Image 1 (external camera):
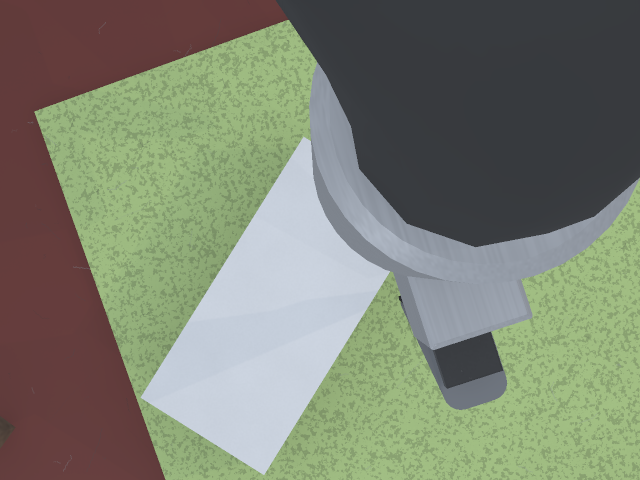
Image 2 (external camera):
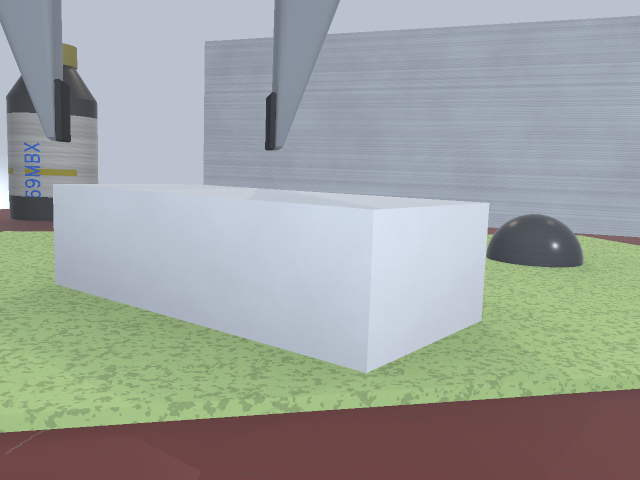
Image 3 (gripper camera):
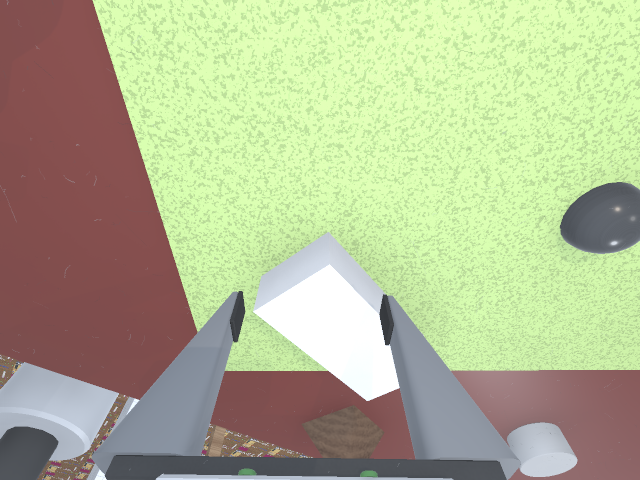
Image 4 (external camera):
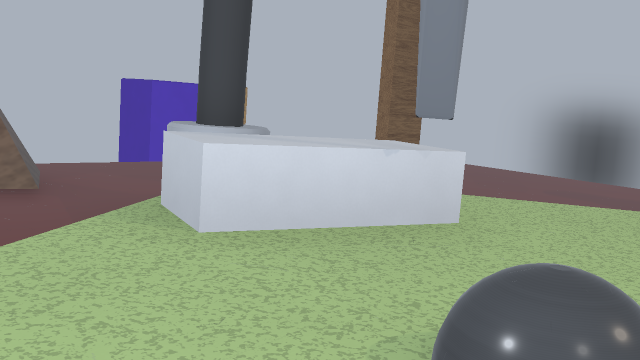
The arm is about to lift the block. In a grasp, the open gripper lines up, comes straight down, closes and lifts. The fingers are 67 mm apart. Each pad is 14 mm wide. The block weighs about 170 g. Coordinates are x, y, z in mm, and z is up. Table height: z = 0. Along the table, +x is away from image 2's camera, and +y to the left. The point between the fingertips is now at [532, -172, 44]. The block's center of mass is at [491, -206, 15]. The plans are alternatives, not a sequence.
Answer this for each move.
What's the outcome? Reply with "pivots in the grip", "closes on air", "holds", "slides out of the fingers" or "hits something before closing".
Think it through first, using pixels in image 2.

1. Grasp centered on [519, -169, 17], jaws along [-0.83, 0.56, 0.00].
Open fingertips: [53, 233] and [221, 220]
Their height above the table: 17 mm
Way in: clear.
The fingers overlap it by 13 mm from their tips.
Width at the pads: 54 mm
Once gripped, the pads press on it head-on.
Weight: about 170 g
Center of mass: [251, 247], 47 mm horizontally from the middle of where it's gripped
The pads can hold that.
Answer: holds

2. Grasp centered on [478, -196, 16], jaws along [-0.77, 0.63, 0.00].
Open fingertips: [85, 262] and [294, 240]
Their height above the table: 16 mm
Way in: a finger hits the block at [283, 192].
Answer: hits something before closing

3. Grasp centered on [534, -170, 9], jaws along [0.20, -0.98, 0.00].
Open fingertips: [64, 245] and [259, 246]
Their height above the table: 9 mm
Way in: clear.
The fingers overlap it by 22 mm from their tips.
They meet a corner or a slope.
That's too steep for friction to hold.
Answer: slides out of the fingers

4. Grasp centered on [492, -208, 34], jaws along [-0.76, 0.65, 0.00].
Open fingertips: [157, 180] and [336, 182]
Their height above the table: 34 mm
Way in: clear.
Between the pads: nothing. They close 3 mm short of it.
Answer: closes on air

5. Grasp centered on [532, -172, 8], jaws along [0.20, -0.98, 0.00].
Open fingertips: [68, 248] and [264, 249]
Their height above the table: 8 mm
Way in: clear.
The fingers overlap it by 23 mm from their tips.
They meet a corner or a slope.
That's too steep for friction to hold.
Answer: slides out of the fingers
